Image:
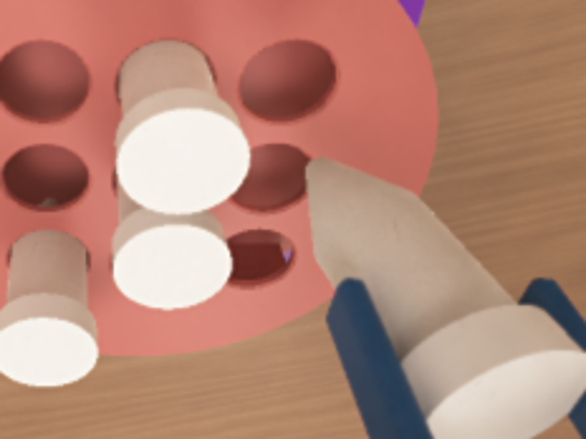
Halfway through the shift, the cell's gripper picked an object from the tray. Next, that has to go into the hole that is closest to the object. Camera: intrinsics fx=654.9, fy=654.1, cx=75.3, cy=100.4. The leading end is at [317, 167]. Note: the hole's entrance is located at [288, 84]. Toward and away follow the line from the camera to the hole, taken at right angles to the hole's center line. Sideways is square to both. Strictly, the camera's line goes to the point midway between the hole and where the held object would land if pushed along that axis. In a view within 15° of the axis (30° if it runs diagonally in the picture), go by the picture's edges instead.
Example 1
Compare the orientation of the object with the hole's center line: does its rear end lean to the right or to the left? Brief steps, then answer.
Leading end at [317, 167]
50 mm back along its center line: [454, 341]
If it were straight, that would be at [406, 342]
The difference has a component of 43.4 px to the right
At about 5.97 px/mm, that's 43.4 / 5.97 = 7.3 mm
Its rear end leans asin(7.3 / 50) = 8° that way, so its leading end points to the left
Final answer: right
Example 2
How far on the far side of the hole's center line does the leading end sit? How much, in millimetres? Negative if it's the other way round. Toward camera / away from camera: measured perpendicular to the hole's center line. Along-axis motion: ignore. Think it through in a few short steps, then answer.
Leading end at [317, 167], hole at [288, 84]
Gap along the axis ≈ 27.9 mm
Pushed straight in, it lands at [286, 104]
Its miss has a component of 17.5 px further from the camera
Scale that way ≈ 2.98 px/mm
Offset = 17.5 / 2.98 = 5.9 mm
Final answer: 5.9
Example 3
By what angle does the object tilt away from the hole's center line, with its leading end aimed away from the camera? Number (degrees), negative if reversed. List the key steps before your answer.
Leading end at [317, 167]
50 mm back along its center line: [454, 341]
If it were straight, that would be at [406, 342]
The difference has a component of 19.7 px further from the camera
At about 3.49 px/mm, that's 19.7 / 3.49 = 5.6 mm
Its rear end leans asin(5.6 / 50) = 6° that way, so its leading end points nearer to the camera
Final answer: -6
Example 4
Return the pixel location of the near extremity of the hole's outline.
[269, 47]
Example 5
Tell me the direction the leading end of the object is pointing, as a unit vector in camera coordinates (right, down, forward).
[-0.18, -0.54, 0.82]
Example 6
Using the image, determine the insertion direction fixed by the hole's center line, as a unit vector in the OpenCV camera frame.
[0.00, -0.53, 0.85]
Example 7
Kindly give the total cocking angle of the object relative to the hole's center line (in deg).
11°
